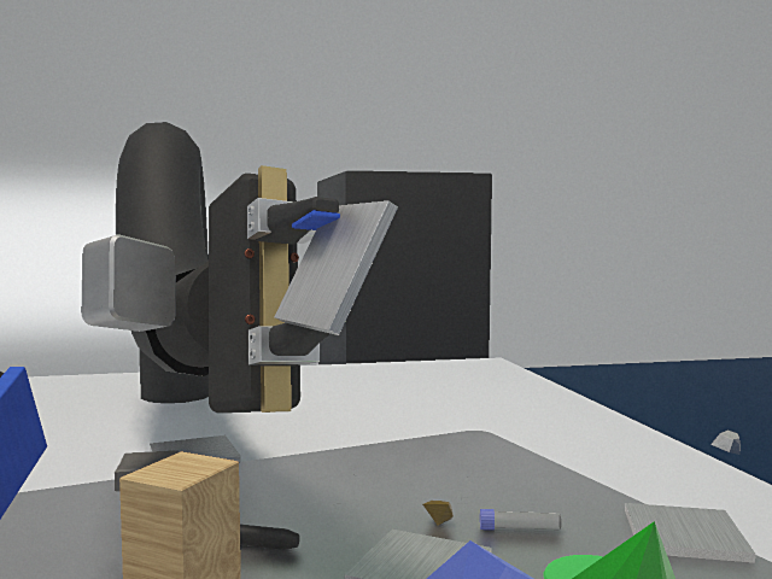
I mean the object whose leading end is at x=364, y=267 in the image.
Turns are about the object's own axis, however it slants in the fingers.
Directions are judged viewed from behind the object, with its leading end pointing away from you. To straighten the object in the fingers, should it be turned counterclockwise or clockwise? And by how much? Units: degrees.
Clockwise, 23°
